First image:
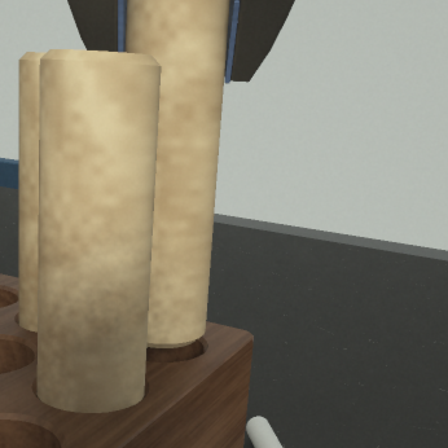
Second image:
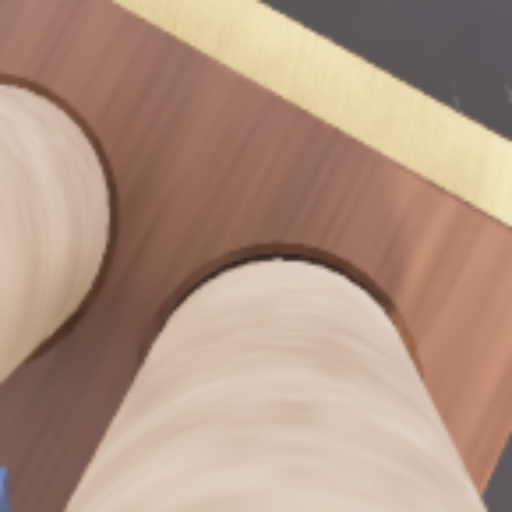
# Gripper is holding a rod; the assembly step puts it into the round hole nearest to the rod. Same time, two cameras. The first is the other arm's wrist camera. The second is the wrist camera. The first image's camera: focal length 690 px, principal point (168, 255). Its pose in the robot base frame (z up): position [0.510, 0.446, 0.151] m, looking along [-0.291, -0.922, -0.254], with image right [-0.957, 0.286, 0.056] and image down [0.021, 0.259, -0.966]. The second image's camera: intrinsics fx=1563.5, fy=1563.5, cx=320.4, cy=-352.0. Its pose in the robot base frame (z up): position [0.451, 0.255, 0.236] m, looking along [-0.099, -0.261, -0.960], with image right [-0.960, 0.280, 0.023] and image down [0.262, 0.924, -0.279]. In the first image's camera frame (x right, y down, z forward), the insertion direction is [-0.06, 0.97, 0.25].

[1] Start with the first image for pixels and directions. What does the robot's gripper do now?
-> It's lined up and straight, so slide it straight in.
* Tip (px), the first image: (159, 333)
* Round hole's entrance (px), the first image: (158, 342)
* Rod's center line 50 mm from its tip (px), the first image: (170, 146)
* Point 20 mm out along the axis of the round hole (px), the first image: (162, 271)
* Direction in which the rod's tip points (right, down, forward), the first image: [-0.06, 0.97, 0.25]
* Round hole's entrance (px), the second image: (277, 400)
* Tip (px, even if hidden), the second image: (278, 405)
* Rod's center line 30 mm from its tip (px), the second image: (277, 483)
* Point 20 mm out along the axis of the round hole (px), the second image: (276, 447)
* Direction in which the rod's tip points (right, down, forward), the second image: [-0.02, 0.28, 0.96]
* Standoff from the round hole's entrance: 2 mm
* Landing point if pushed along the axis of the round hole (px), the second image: (278, 399)
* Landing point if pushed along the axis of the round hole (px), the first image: (159, 342)

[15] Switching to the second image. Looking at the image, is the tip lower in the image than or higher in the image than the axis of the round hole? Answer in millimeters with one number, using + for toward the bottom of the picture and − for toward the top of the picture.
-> 0
